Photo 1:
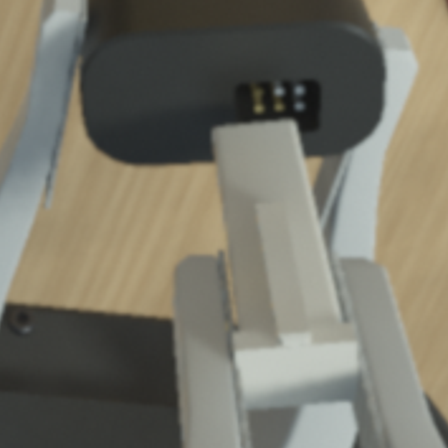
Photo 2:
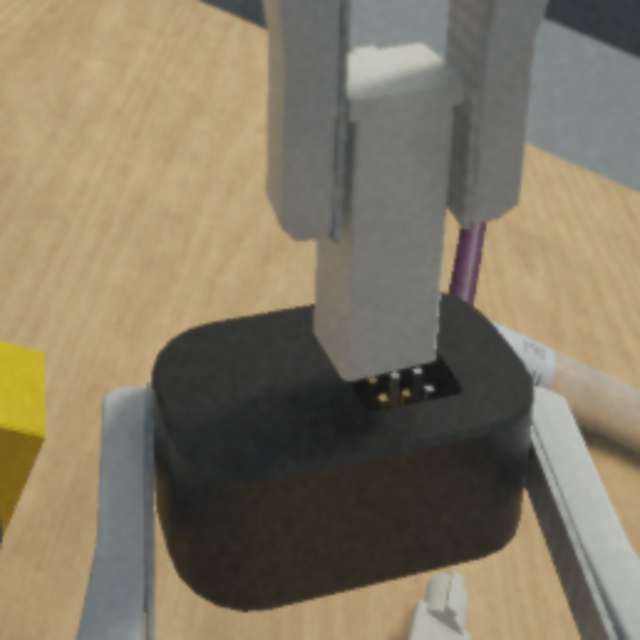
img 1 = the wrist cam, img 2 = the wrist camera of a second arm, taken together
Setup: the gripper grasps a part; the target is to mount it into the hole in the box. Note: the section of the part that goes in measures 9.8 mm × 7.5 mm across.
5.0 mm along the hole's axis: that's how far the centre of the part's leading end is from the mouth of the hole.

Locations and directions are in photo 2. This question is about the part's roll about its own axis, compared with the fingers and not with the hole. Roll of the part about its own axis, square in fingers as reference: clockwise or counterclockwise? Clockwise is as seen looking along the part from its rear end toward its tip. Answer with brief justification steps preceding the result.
Across its tip, its midline runs from [327, 357] to [418, 336]
Square in the fingers, that would run from [324, 352] to [421, 340]
So it's rolled about 8° counterclockwise
So: Counterclockwise

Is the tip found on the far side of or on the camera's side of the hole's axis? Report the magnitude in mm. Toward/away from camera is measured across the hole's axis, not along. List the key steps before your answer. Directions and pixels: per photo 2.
Photo 2: tip at [373, 346], hole at [398, 372]
Photo 1: tip at [254, 146], hole at [277, 108]
Let g be the gap along the axis, d the offset away from photo 2's camera, and s the offset to the right in photo 2
s ≈ -2.5 mm
In photo 2 it looks 1.9 mm out along the axis: 0.75 g + 0.66 d + 0.01 s = 1.9
In photo 1 it looks 3.8 mm out along the axis: 0.67 g - 0.6 d + 0.45 s = 3.8
Solving: g = 4.9 mm, d = -2.7 mm
So: Camera's side, 2.7 mm

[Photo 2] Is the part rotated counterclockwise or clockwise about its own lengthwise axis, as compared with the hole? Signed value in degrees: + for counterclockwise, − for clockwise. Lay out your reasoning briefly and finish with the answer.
Across its tip, its midline runs from [327, 357] to [418, 336]
Matched to the hole, that would run from [326, 355] to [419, 337]
So it's rolled about 3° counterclockwise
So: +3

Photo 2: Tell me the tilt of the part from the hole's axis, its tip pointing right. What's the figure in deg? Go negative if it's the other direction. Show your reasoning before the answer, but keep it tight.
Tip at [373, 346]
20 mm back along its center line: [382, 166]
If it were straight, that would be at [382, 166]
The difference has a component of 0.0 px right
At about 11.23 px/mm, that's 0.0 / 11.23 = 0.0 mm
Its rear end leans asin(0.0 / 20) = 0° that way
So: 0

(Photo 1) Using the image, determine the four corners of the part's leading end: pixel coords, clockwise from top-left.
[211, 126], [294, 118], [297, 167], [216, 174]

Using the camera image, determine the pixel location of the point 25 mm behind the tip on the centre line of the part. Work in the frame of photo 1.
[289, 332]

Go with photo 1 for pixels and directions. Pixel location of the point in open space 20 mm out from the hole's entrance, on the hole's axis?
[307, 238]

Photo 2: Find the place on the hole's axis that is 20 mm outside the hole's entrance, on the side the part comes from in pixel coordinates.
[409, 199]

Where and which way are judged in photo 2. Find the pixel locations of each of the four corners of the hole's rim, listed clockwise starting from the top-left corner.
[332, 353], [426, 335], [466, 392], [366, 413]

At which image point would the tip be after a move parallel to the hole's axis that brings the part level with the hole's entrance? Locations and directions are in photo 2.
[370, 388]

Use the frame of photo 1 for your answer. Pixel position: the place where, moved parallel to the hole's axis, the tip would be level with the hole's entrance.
[249, 117]
